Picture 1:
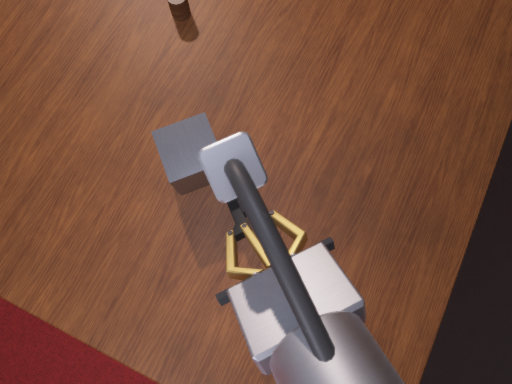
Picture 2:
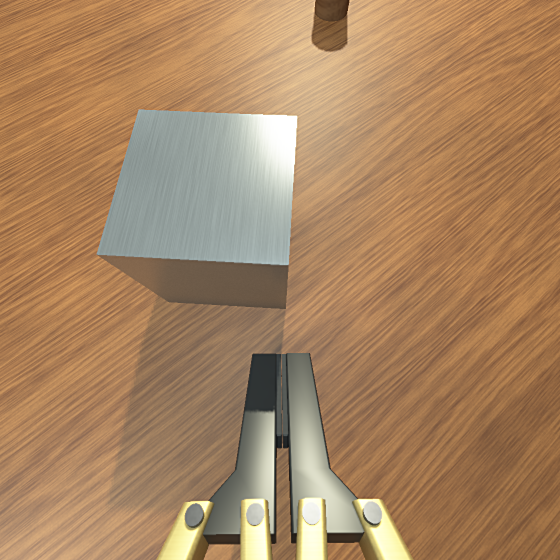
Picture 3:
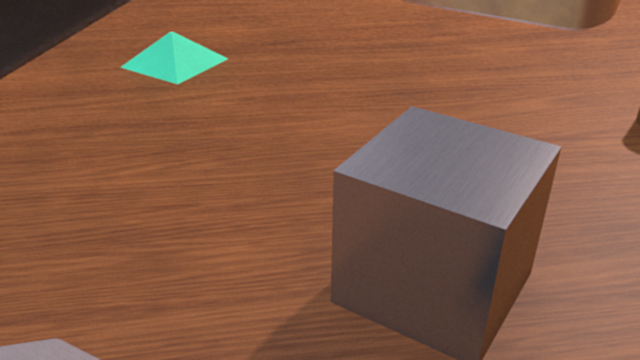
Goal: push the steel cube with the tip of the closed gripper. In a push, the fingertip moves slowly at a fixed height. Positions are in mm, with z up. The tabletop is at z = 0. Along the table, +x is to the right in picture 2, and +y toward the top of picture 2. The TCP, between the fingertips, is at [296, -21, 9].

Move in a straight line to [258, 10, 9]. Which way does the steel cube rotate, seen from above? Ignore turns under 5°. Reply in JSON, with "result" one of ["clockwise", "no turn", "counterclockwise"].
{"result": "clockwise"}

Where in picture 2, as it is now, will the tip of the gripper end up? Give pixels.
[197, 288]
